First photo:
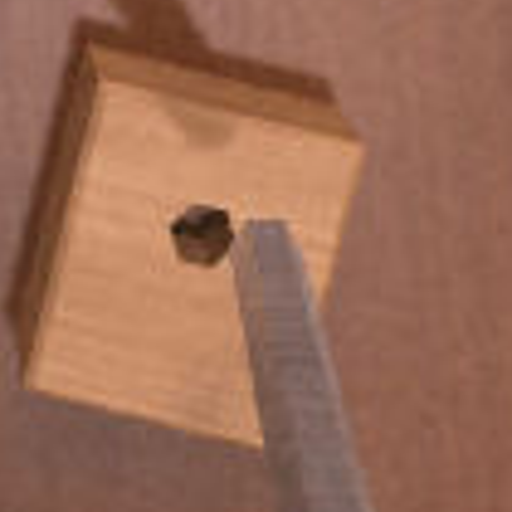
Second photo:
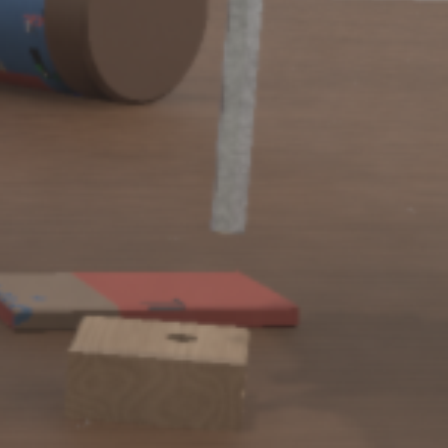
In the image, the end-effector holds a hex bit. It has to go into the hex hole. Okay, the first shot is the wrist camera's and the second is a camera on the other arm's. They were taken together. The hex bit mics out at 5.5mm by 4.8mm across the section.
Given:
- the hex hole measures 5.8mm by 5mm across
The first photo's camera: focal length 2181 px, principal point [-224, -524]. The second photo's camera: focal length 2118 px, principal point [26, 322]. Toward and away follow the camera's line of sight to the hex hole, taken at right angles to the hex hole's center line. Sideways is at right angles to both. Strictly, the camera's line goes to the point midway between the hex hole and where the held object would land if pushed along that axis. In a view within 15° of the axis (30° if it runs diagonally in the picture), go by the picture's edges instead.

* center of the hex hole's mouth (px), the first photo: [203, 235]
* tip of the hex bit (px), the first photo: [264, 249]
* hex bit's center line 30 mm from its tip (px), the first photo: [304, 424]
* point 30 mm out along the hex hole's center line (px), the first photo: [268, 398]
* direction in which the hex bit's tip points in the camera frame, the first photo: [0.14, -0.01, 0.99]
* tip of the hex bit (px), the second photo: [227, 233]
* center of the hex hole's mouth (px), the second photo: [181, 338]
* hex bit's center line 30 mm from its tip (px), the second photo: [242, 38]
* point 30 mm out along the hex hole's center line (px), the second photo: [195, 149]
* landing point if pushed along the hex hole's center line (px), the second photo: [219, 341]
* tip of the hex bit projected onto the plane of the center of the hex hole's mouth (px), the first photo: [227, 169]

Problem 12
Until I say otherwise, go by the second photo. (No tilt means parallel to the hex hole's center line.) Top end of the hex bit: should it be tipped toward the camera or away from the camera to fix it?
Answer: toward

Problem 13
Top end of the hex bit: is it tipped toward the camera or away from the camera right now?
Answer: away

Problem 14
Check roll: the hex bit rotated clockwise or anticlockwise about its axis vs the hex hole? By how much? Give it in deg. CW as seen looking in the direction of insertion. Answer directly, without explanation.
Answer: anticlockwise, 13 deg

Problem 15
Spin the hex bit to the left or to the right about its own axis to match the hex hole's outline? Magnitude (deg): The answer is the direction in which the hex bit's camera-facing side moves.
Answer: left, 13 deg

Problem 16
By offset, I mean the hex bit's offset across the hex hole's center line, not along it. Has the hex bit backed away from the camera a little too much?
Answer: No

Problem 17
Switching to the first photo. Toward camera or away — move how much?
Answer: 4.3 mm away from the camera.

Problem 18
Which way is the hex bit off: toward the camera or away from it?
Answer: Toward the camera, 4.3 mm.
